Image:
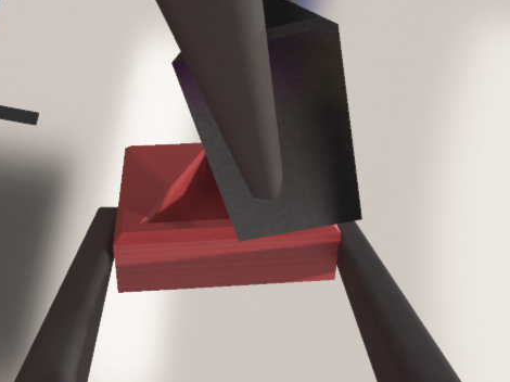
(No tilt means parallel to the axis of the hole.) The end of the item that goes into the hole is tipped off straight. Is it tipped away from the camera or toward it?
away
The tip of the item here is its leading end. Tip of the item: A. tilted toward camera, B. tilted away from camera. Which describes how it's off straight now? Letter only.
B
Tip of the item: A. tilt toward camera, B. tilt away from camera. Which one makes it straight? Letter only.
A
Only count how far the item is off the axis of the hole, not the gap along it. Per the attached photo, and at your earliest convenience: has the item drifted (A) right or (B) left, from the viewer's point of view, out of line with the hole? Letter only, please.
A
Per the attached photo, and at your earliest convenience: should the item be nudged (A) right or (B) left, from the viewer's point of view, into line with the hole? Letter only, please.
B
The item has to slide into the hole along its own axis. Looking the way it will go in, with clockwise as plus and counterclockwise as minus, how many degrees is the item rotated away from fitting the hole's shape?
+4°
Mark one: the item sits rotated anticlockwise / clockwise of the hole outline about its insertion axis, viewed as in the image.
clockwise
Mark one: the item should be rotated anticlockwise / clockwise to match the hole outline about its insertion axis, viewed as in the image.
anticlockwise
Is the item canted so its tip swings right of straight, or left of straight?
Right
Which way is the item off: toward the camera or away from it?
Toward the camera, 10.7 mm.
